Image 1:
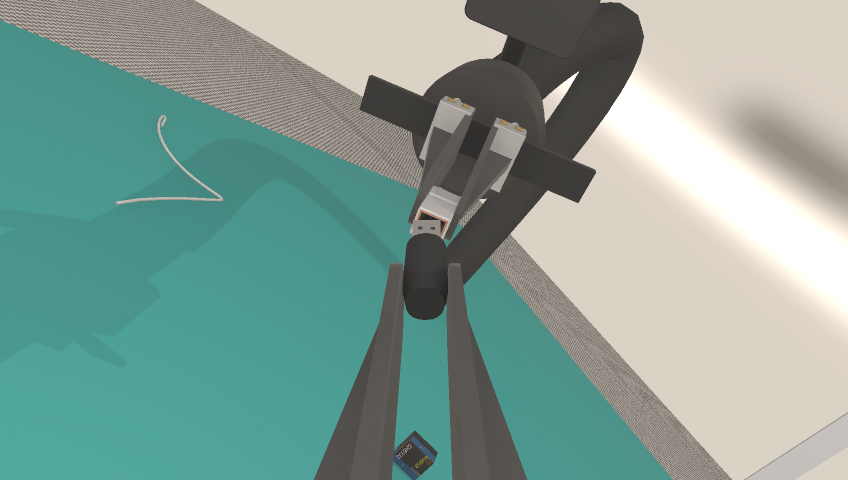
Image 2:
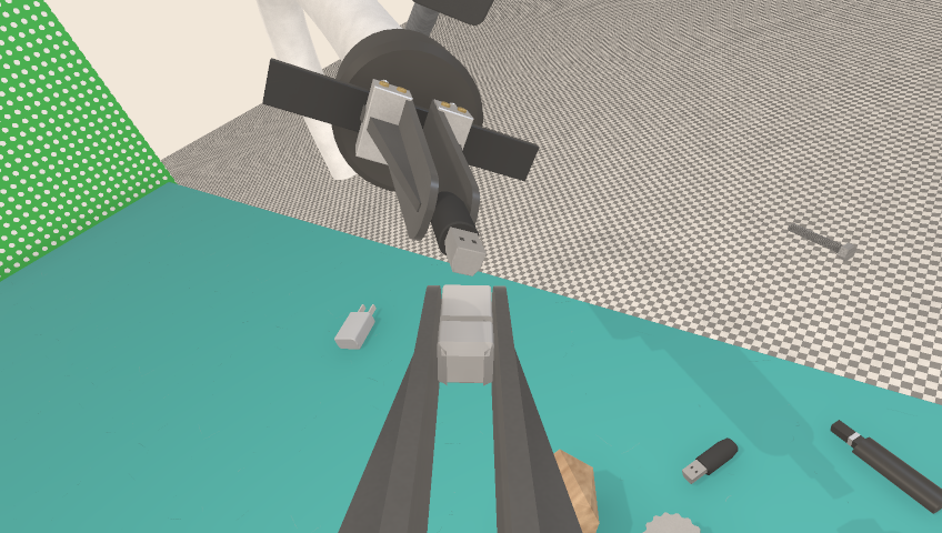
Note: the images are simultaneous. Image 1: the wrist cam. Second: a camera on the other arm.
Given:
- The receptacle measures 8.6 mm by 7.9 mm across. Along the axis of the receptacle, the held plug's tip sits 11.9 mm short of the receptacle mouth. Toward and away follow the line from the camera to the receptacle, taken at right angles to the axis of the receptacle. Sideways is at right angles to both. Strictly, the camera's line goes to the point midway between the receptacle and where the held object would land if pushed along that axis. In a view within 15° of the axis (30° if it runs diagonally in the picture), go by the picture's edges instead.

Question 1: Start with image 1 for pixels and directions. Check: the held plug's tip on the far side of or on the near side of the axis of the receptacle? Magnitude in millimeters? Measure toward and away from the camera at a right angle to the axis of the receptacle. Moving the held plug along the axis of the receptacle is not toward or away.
4.5 mm to the near side
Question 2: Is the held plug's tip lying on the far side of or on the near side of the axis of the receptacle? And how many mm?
4.5 mm to the near side
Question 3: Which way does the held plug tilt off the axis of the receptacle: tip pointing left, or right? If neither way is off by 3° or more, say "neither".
Left
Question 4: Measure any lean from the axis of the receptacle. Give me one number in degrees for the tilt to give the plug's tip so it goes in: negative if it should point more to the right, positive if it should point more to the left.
-12°
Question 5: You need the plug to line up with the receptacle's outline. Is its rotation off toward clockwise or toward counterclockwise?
It's off toward counterclockwise.
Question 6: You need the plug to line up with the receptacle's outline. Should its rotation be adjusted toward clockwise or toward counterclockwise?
It should be adjusted toward clockwise.
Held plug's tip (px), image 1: (426, 230)
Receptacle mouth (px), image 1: (429, 227)
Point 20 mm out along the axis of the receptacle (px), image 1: (415, 254)
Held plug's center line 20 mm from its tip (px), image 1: (425, 265)
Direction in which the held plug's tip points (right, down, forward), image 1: [0.02, -0.48, 0.88]
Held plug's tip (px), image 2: (467, 262)
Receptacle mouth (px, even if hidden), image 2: (466, 303)
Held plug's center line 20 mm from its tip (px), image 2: (454, 228)
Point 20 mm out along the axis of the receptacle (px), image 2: (467, 263)
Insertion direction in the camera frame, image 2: [-0.01, 0.49, -0.87]
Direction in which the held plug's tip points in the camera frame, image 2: [0.20, 0.50, -0.84]
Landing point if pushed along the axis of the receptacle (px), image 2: (467, 287)
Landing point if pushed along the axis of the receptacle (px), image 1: (434, 215)
